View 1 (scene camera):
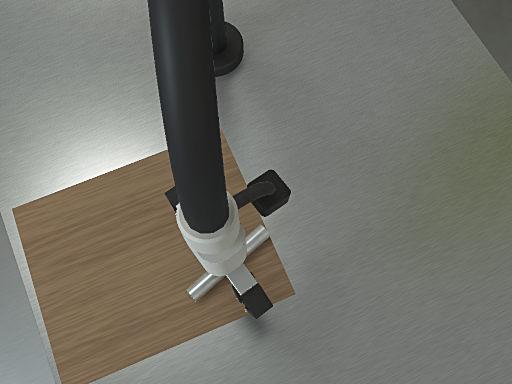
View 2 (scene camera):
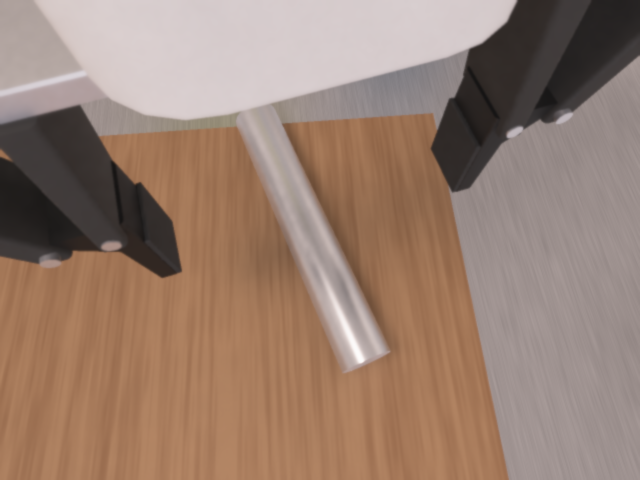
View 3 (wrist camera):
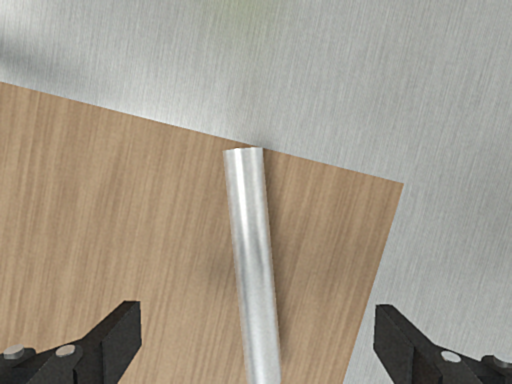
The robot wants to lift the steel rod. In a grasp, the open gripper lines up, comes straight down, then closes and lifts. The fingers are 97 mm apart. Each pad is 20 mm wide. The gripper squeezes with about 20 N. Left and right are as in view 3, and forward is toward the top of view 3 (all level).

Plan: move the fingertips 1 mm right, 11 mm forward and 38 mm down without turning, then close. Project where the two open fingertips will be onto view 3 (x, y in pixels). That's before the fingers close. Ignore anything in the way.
(170, 264) and (348, 267)

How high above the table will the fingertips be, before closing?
8 mm

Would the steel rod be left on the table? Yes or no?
No

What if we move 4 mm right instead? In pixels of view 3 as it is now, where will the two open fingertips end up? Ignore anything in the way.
(150, 323) and (382, 326)

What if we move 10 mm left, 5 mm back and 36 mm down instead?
(151, 295) and (328, 297)

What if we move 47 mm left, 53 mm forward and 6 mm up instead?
(4, 200) and (259, 203)

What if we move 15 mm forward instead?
(140, 288) and (375, 291)
